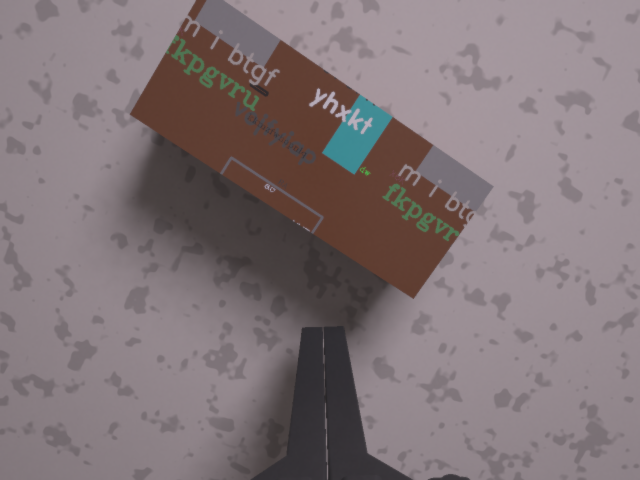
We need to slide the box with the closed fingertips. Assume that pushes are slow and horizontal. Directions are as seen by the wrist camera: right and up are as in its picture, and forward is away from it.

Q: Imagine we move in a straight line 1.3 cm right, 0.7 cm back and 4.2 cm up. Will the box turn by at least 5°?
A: Yes.

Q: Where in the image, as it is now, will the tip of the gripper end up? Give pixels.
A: (375, 193)

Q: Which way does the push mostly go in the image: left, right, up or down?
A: up

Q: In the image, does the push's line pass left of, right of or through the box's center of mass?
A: Right of it

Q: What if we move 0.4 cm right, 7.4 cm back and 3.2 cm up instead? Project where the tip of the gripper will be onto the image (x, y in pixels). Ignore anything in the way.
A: (358, 228)

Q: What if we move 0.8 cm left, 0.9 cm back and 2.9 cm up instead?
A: (293, 247)
